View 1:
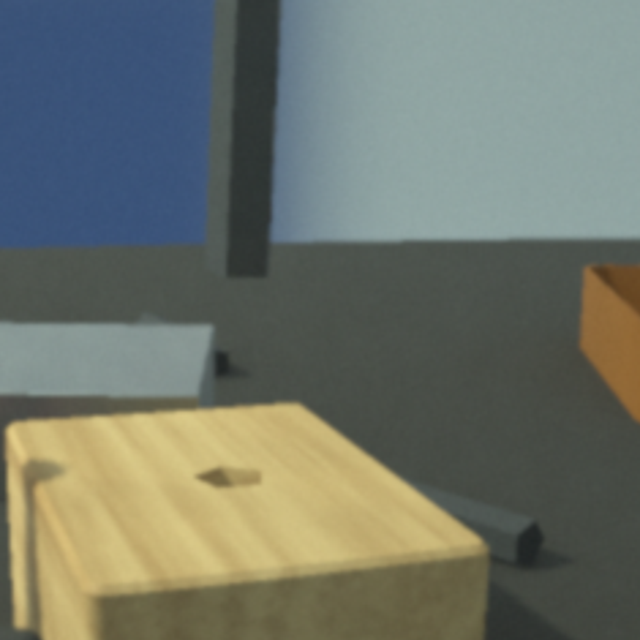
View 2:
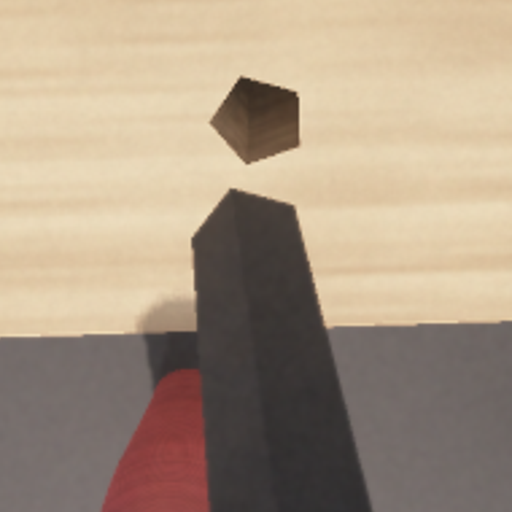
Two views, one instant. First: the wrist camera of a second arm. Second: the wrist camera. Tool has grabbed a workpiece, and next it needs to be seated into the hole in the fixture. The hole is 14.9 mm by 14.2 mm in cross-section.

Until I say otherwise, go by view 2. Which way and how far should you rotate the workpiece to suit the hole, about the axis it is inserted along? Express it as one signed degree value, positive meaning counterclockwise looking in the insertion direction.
+3°
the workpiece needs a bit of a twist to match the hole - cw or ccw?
ccw
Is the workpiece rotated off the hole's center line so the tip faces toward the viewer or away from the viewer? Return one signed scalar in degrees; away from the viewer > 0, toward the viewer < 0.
1
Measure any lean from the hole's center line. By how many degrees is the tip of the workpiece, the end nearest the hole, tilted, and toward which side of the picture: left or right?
6° to the left
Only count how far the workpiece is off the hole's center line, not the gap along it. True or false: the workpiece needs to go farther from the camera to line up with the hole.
True
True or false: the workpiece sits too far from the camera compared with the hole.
False
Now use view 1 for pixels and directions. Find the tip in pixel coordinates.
[239, 270]
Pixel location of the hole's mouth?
[230, 477]
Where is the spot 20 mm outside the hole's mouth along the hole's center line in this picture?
[230, 381]
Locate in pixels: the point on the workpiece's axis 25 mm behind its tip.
[244, 145]
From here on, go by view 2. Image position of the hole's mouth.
[258, 121]
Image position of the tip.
[248, 236]
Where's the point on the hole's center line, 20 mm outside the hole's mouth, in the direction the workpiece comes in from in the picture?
[255, 173]
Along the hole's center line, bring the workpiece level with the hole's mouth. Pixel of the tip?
[256, 110]
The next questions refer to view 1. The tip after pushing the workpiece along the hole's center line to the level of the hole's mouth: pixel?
[238, 476]
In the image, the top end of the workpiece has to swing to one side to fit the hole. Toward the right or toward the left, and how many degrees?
Toward the left, 2°
